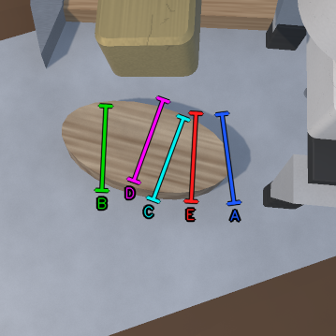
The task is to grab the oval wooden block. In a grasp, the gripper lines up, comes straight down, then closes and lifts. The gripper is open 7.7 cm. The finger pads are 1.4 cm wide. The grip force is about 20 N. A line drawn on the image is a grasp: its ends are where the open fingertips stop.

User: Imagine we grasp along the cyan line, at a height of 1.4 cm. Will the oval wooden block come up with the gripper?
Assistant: Yes.
